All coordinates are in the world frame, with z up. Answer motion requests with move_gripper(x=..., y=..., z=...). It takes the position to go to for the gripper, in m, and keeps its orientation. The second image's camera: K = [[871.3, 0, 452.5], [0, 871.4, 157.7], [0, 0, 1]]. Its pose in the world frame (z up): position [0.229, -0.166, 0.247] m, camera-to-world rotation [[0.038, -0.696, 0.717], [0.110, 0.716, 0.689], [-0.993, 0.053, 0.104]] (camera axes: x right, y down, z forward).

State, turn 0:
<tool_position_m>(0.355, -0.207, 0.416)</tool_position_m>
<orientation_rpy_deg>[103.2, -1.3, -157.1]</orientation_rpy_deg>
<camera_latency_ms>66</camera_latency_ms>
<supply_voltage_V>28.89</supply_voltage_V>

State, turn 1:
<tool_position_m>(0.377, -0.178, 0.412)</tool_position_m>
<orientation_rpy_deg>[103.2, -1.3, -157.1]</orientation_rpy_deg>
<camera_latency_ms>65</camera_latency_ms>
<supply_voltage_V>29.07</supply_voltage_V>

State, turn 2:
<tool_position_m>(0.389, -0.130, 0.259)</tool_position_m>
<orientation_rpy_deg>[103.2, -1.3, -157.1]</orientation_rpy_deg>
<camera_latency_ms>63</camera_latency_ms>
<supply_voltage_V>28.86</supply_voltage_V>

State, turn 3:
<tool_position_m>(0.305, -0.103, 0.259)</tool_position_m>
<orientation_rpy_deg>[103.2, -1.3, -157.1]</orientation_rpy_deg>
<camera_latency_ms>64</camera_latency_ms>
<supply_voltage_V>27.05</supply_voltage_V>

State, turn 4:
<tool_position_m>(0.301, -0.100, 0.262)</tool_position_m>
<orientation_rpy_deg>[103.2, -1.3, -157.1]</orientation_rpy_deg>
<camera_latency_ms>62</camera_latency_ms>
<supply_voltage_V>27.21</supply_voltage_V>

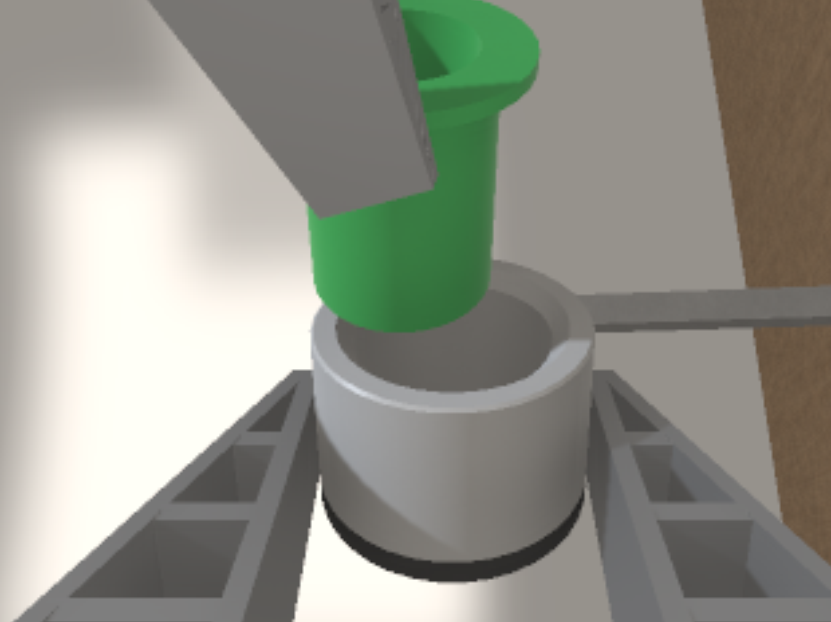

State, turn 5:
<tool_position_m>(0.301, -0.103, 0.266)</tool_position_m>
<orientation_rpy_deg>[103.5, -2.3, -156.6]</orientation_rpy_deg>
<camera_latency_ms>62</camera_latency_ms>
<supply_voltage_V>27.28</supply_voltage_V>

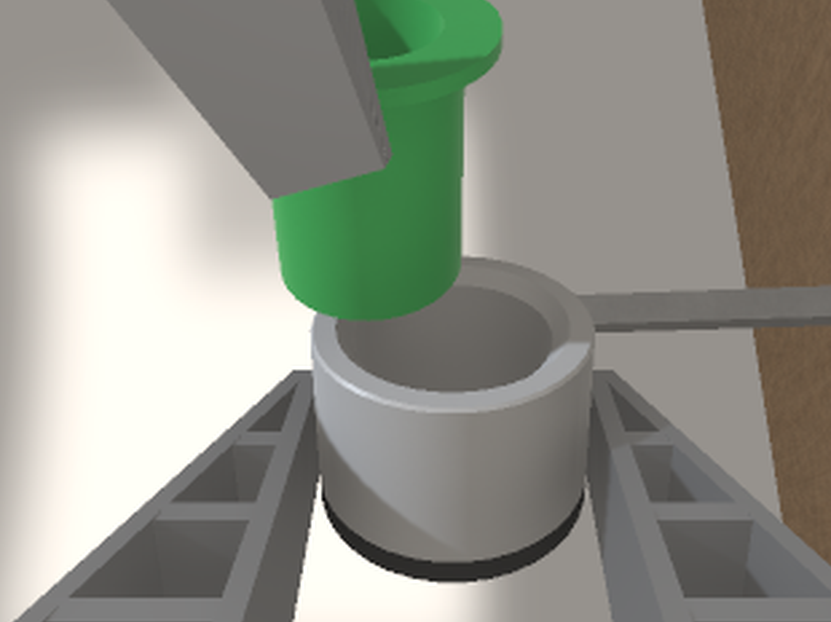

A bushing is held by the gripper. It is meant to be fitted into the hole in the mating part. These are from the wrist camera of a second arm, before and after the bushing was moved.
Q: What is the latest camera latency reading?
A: 62 ms

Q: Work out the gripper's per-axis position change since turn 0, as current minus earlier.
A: (-0.054, 0.104, -0.150)
